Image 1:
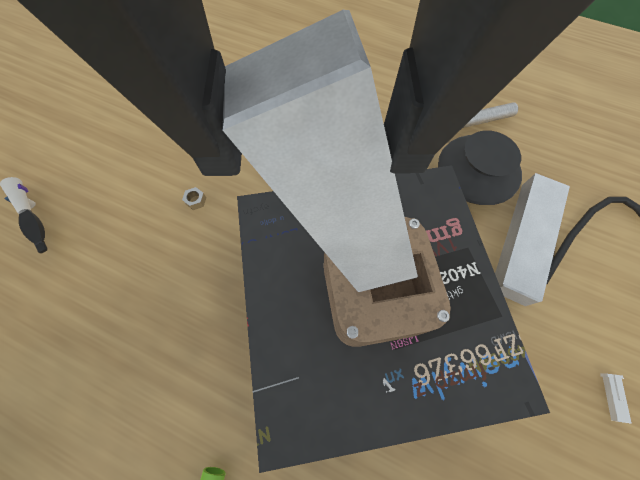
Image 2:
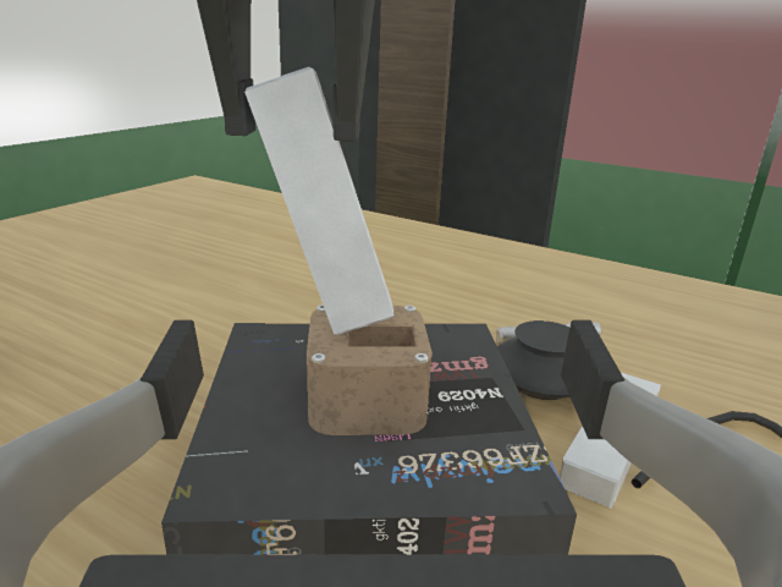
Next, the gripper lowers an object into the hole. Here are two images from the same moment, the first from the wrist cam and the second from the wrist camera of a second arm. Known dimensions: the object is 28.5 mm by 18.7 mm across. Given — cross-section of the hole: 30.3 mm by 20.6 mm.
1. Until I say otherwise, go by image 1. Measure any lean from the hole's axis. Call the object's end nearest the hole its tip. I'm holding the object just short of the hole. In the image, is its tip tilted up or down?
Down
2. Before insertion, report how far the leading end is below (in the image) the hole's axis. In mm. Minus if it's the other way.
-3
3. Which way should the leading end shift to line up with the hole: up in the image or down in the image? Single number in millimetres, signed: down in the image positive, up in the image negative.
3
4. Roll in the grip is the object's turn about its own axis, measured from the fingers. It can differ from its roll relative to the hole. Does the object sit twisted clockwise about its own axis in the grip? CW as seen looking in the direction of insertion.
No
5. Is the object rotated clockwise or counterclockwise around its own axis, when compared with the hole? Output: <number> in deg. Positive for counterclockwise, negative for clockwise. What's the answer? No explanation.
-0.3
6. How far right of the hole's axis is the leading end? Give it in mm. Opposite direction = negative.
-8
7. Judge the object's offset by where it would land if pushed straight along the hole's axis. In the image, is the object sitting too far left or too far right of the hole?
Left
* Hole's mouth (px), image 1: [398, 276]
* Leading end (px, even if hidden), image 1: [382, 267]
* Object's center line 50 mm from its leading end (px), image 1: [359, 218]
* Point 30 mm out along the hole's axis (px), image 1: [415, 256]
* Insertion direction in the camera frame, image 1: [-0.01, 0.38, 0.93]
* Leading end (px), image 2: [364, 320]
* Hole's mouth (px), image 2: [381, 334]
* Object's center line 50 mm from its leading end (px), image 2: [329, 218]
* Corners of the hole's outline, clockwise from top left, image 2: [348, 324], [411, 324], [416, 345], [349, 345]
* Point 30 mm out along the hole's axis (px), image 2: [383, 275]
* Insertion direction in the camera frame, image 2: [-0.03, 0.91, 0.42]
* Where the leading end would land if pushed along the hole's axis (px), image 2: [364, 330]
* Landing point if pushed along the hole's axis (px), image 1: [380, 270]
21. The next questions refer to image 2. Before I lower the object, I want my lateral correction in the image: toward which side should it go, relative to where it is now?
The right.
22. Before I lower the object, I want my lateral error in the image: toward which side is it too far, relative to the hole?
The left.
